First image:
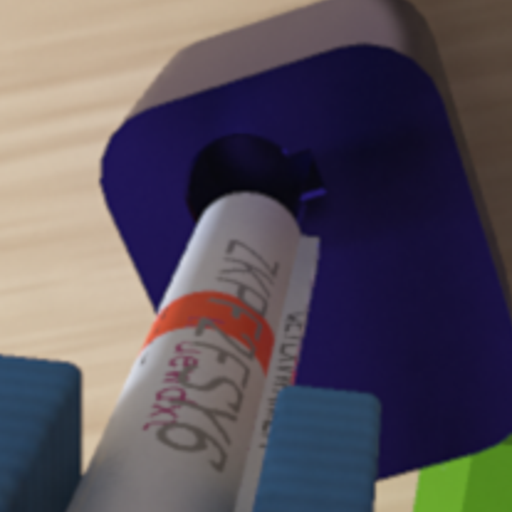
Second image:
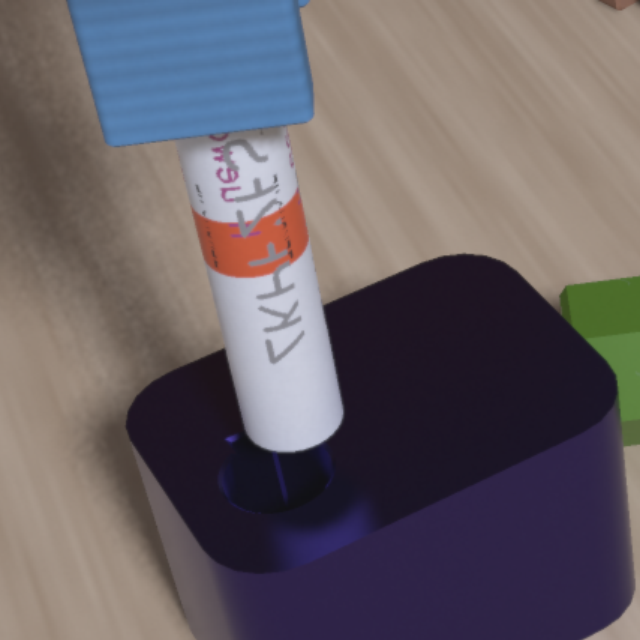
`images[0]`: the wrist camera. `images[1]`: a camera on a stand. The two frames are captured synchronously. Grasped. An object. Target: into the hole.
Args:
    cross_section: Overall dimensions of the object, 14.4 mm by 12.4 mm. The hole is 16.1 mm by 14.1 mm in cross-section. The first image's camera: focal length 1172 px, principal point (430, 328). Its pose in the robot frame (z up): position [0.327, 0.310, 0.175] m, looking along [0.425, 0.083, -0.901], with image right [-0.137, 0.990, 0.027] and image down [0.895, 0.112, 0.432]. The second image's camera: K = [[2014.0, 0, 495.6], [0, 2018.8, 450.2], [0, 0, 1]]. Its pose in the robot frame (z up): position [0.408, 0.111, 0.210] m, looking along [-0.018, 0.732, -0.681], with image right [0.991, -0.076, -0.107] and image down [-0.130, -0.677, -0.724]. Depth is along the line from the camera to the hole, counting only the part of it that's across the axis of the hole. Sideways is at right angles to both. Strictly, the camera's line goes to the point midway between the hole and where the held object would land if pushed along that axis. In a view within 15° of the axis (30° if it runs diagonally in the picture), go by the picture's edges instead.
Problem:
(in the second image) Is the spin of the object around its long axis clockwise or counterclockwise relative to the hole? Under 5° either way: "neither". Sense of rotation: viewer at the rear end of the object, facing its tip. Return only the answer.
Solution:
Clockwise
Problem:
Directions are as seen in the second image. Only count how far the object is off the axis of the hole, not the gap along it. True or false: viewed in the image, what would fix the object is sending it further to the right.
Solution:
False
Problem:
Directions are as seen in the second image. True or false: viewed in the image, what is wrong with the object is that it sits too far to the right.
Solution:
True
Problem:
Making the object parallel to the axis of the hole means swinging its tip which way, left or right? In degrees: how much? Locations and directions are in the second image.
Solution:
Right, 1°
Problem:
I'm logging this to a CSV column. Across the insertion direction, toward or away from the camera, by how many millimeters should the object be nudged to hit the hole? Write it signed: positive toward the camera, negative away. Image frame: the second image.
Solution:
0.9
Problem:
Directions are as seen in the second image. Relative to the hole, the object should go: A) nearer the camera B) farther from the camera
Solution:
A
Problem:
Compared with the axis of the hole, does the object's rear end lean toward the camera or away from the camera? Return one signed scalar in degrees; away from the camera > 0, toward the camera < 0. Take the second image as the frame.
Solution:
-1
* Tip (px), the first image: (249, 242)
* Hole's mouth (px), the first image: (245, 193)
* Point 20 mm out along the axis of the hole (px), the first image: (224, 254)
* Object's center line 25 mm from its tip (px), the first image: (216, 337)
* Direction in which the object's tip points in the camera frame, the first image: [-0.01, -0.44, 0.90]
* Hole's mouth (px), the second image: (276, 471)
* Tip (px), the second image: (293, 416)
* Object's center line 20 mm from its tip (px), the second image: (266, 293)
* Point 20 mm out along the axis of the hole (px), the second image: (246, 351)
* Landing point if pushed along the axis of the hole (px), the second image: (303, 459)
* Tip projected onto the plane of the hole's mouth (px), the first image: (255, 221)
